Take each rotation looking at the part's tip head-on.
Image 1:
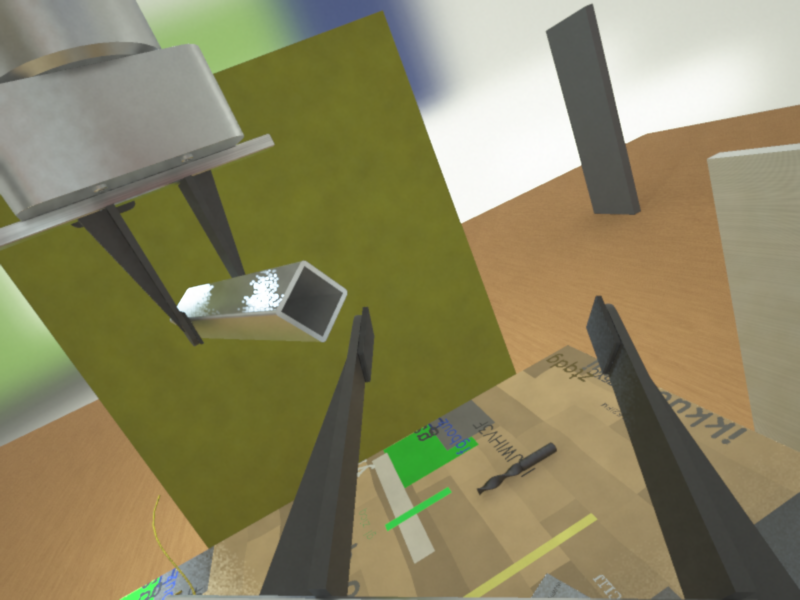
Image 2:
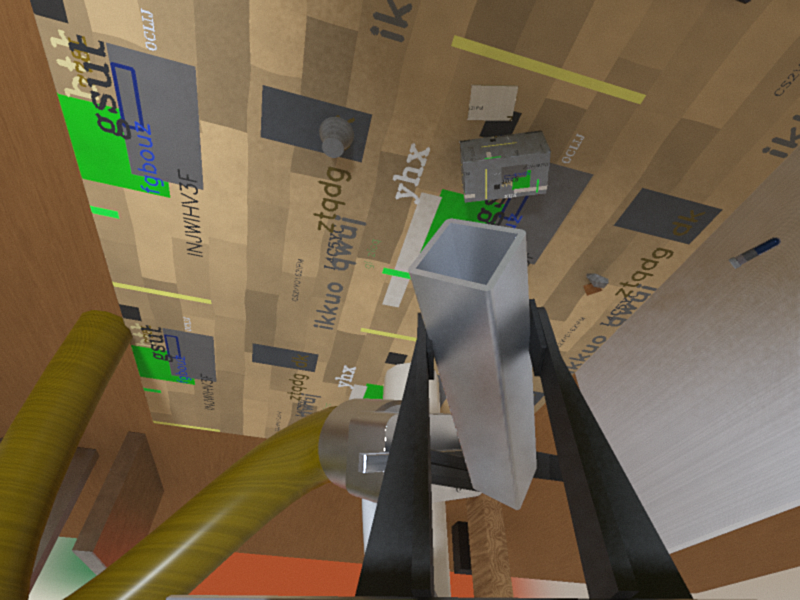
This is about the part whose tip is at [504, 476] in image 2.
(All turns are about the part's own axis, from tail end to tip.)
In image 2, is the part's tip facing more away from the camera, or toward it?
Away

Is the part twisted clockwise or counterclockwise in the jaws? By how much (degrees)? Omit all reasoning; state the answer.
30 degrees counterclockwise

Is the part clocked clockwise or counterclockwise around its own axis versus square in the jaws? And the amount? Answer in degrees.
30 degrees counterclockwise
